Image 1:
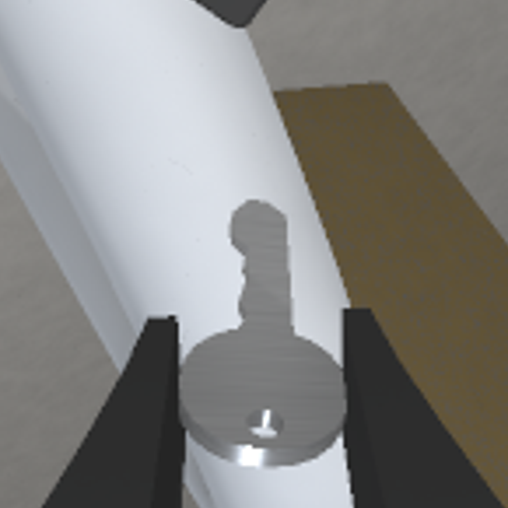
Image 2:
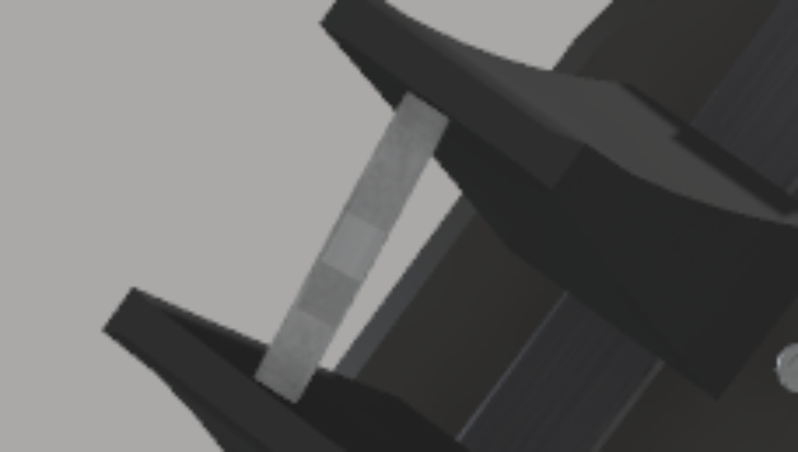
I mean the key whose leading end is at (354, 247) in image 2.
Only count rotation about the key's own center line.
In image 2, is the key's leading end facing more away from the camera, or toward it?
Toward
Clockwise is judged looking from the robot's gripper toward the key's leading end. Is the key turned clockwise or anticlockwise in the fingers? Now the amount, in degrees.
8° clockwise
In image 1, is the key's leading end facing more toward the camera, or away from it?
Away
